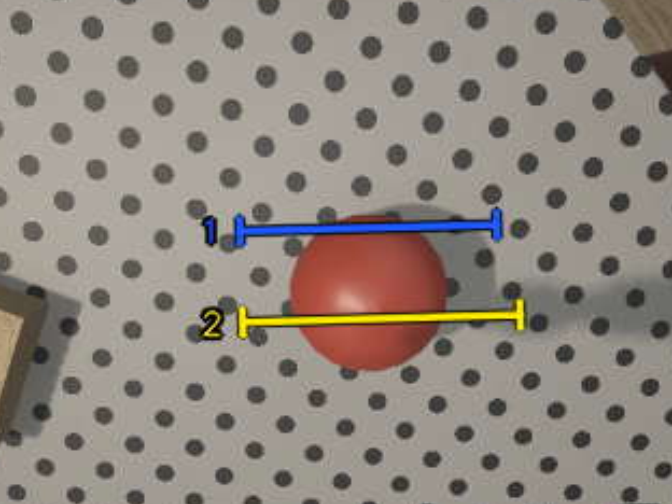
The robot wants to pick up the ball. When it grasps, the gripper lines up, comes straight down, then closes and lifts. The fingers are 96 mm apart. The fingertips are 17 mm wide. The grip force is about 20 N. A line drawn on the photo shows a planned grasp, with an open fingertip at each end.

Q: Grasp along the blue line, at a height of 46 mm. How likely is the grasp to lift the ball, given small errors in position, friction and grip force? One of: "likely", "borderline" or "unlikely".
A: unlikely
